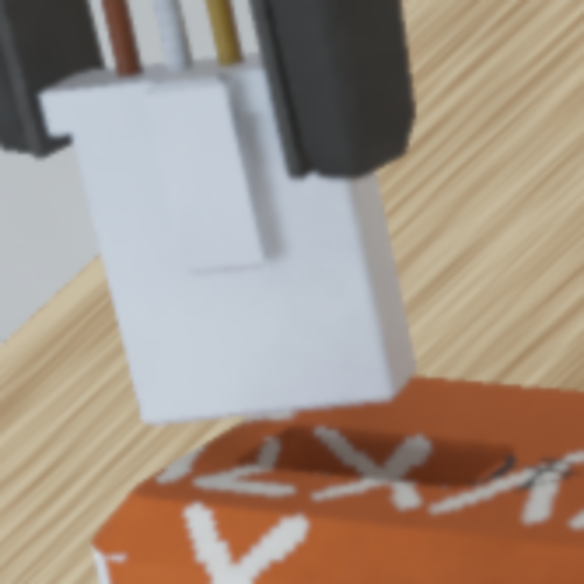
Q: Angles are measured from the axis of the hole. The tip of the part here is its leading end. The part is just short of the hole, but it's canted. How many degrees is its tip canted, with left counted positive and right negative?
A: -2°
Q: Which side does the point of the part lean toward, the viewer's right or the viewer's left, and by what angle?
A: The viewer's right, 2°
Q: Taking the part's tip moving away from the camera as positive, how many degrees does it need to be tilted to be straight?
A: 5°
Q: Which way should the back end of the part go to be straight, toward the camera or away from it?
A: Toward the camera, by 5°.
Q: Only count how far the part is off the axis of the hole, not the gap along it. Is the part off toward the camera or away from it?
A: away
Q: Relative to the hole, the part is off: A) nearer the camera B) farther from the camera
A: B
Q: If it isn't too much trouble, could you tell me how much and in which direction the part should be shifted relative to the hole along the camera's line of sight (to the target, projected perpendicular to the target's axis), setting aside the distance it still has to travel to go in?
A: 2.9 mm toward the camera
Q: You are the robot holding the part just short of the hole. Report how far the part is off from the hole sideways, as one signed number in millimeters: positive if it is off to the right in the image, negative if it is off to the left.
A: -4.0 mm
